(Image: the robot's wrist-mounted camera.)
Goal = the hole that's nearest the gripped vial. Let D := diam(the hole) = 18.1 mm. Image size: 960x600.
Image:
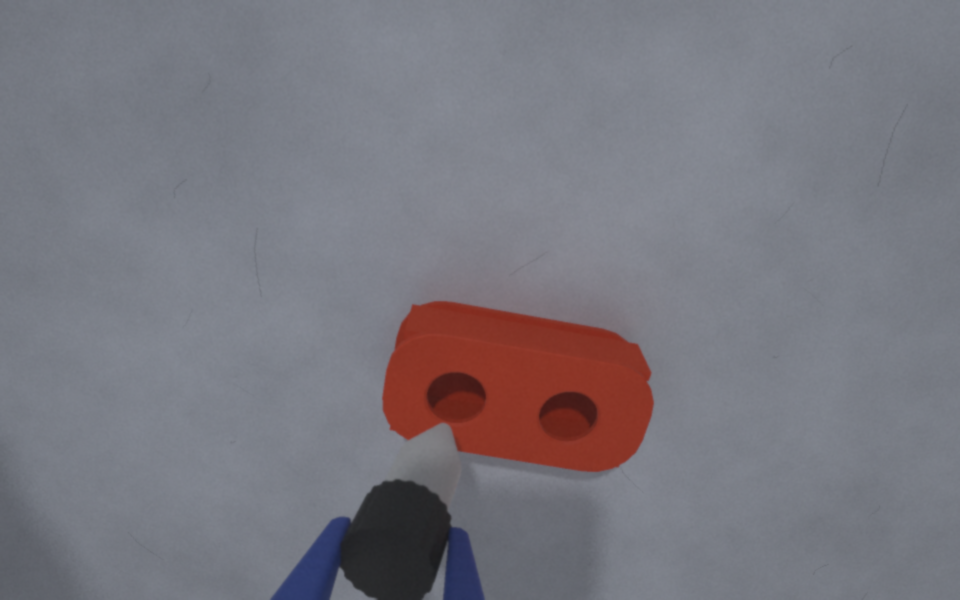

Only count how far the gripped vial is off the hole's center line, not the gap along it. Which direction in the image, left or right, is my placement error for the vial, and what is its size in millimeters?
Left, 2.6 mm
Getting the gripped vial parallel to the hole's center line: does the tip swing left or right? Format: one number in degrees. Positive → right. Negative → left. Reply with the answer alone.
-10
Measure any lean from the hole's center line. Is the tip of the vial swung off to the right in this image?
Yes.
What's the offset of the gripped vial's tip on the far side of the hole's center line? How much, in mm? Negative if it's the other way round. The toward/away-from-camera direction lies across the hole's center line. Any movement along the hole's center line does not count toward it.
-0.4
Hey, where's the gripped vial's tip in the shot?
(444, 429)
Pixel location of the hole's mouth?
(456, 399)
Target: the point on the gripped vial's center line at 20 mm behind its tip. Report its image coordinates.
(423, 476)
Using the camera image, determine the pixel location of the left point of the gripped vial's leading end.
(436, 427)
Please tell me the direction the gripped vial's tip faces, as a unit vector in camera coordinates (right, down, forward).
[0.19, -0.39, 0.90]
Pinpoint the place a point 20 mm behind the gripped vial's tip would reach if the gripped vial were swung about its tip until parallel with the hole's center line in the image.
(438, 478)
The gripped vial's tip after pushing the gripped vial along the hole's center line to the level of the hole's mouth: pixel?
(447, 397)
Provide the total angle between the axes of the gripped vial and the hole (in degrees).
10
